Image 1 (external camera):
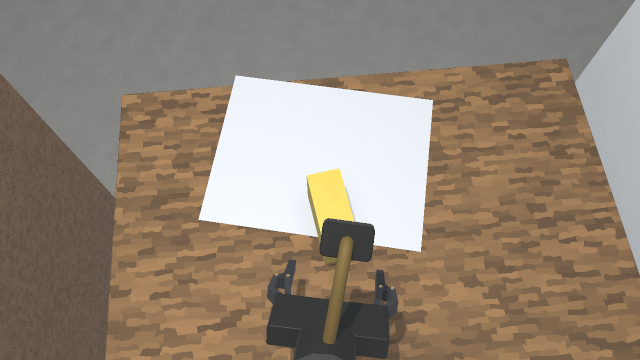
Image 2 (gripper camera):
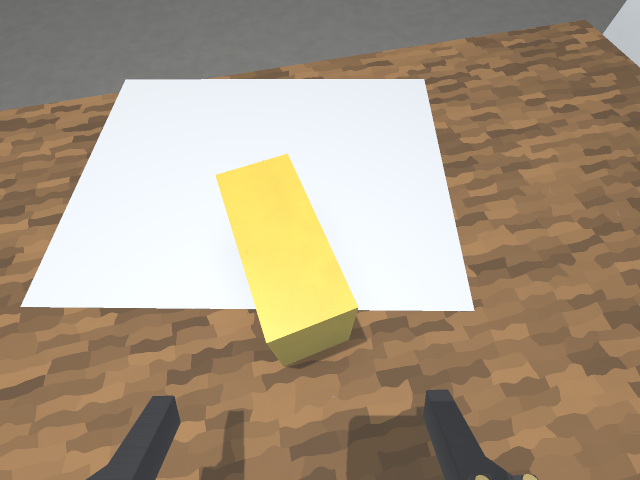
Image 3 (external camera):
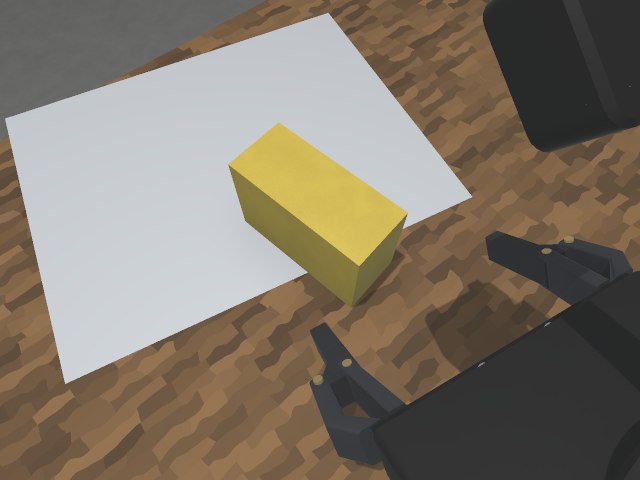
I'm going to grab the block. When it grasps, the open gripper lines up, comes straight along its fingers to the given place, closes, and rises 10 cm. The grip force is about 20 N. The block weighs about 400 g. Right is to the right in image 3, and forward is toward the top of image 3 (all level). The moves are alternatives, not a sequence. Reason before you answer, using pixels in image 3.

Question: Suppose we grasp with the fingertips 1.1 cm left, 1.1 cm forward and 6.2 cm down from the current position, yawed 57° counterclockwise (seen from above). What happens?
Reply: Open fingertips: (377, 385) and (380, 239)
Their height above the table: 2.1 cm
Way in: a finger hits the block at (378, 233).
Answer: A finger hits the block on the way in.

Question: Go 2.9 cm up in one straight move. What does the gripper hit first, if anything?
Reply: Path of the gripper's tip: (412, 289) to (422, 269)
Height above the table: 8.3 cm to 11.2 cm
Nothing is in the way.
Answer: Nothing

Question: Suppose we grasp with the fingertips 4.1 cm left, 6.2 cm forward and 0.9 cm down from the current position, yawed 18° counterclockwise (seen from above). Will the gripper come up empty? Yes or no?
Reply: Open fingertips: (278, 260) and (390, 158)
Their height above the table: 7.4 cm
Way in: clear.
The fingers overlap it by 1.6 cm from their tips.
Width at the pads: 5.0 cm
Once gripped, the pads press on it head-on.
Weight: about 400 g
Center of mass: (315, 217)
The pads can hold that.
Answer: No

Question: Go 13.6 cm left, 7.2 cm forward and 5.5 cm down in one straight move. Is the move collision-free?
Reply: Path of the gripper's tip: (412, 289) to (209, 226)
Height above the table: 8.3 cm to 2.8 cm
After 5.2 cm, a finger hits the block at (404, 219).
Answer: No.

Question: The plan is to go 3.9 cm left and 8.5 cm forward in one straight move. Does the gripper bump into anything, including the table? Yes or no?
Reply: Path of the gripper's tip: (412, 289) to (341, 169)
Height above the table: 8.3 cm to 8.3 cm
Nothing is in the way.
Answer: No
